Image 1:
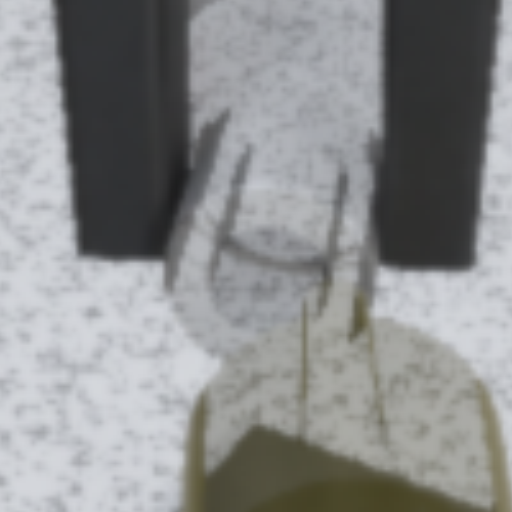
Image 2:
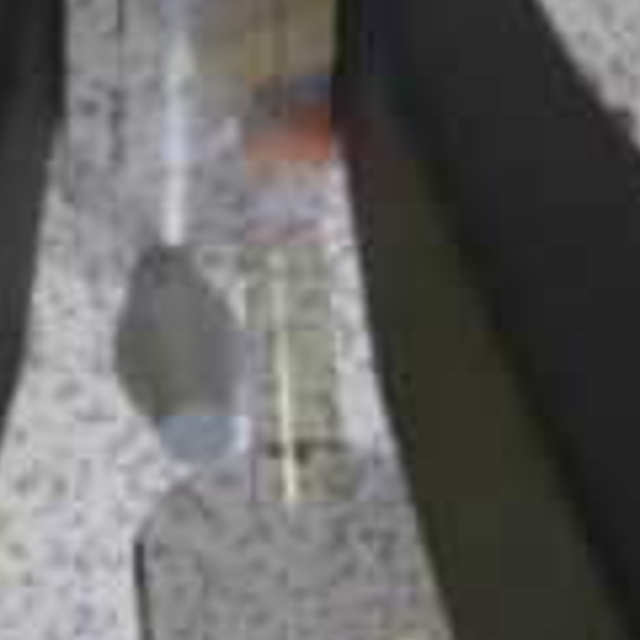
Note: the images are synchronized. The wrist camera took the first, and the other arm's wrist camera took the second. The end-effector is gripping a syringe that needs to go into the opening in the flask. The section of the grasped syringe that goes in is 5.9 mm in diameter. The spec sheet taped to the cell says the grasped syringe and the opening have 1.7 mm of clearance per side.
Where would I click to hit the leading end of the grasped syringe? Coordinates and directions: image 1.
(335, 307)
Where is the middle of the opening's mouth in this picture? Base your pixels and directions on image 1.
(268, 282)
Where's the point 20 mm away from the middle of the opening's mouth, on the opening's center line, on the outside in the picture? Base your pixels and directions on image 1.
(241, 407)
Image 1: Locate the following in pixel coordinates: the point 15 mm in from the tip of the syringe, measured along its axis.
(340, 404)
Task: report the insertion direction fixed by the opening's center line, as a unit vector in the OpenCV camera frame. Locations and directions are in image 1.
[0.14, -0.38, 0.91]
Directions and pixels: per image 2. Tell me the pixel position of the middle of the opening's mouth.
(194, 177)
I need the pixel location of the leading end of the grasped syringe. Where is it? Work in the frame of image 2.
(282, 225)
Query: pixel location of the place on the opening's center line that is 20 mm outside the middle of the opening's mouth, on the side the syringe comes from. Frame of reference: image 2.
(185, 474)
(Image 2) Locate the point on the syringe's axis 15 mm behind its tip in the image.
(296, 444)
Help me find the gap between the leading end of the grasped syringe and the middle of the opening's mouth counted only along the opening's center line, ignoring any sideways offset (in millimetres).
3.2
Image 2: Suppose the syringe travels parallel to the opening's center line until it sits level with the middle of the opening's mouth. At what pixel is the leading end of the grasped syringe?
(284, 177)
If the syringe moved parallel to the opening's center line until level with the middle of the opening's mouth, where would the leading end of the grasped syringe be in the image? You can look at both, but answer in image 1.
(338, 288)
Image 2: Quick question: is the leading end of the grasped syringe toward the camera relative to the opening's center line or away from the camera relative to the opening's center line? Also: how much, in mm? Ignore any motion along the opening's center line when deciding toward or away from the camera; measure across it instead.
0.5 mm away
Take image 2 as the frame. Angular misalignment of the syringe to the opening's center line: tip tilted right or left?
Left
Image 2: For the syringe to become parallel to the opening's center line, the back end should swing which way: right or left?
Left
